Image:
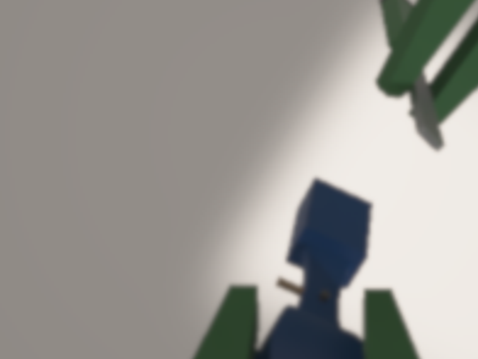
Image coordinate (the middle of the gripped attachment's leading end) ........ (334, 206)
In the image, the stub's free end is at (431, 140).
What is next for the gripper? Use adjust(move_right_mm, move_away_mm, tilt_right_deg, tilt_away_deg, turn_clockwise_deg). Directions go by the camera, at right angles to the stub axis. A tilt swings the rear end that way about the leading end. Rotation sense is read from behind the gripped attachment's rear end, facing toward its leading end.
adjust(25.8, -14.9, 5, -4, 19)
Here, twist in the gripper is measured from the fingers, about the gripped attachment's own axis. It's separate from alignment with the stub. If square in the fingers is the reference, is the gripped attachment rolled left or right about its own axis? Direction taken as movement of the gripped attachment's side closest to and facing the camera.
right
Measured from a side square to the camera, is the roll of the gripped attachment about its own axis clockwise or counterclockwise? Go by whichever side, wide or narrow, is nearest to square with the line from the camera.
clockwise
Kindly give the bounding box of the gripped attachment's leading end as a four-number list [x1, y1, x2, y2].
[295, 175, 374, 236]
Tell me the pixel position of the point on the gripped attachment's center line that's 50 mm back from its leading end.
(313, 337)
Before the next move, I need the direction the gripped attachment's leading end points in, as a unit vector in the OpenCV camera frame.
[0.13, -0.47, 0.87]
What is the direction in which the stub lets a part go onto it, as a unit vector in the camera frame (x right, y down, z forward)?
[0.05, -0.40, 0.92]
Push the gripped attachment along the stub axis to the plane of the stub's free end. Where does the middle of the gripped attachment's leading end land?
(334, 204)
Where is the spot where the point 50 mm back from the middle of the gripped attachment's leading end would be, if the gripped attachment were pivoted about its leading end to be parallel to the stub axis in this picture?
(334, 321)
